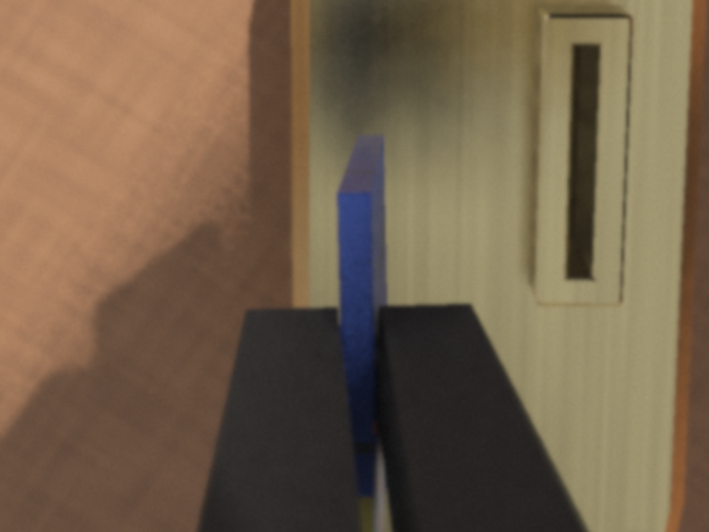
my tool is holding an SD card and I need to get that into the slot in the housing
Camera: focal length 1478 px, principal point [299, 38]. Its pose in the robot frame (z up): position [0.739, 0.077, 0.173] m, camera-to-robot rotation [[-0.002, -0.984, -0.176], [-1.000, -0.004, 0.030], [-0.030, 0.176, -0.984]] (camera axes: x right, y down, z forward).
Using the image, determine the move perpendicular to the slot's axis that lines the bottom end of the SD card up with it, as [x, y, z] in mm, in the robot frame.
[1.9, -22.1, 0.0]

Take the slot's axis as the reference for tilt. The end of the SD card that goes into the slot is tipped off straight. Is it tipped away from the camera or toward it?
away

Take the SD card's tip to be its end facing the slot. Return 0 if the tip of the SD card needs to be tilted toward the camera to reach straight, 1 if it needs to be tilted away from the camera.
0

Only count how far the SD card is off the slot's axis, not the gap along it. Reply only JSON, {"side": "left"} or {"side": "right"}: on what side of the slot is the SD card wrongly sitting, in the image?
{"side": "left"}

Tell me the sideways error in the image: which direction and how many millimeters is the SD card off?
Left, 21.5 mm

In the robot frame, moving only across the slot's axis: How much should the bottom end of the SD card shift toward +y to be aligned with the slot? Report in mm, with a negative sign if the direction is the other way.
-22.1

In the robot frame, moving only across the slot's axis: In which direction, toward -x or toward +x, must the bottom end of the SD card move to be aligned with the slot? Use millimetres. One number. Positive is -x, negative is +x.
-1.9

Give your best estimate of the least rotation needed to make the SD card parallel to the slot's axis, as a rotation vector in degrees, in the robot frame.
[3, -7, 0]

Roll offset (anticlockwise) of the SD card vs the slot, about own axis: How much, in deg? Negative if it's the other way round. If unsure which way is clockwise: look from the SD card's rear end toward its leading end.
2

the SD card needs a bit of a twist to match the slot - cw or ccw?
cw

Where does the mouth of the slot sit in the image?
[583, 163]

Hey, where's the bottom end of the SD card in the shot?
[374, 278]

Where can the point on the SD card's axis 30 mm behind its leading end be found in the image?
[359, 378]

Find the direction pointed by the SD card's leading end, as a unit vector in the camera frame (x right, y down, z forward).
[0.08, -0.05, 1.00]

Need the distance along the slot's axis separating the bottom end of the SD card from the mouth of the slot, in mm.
30.6 mm
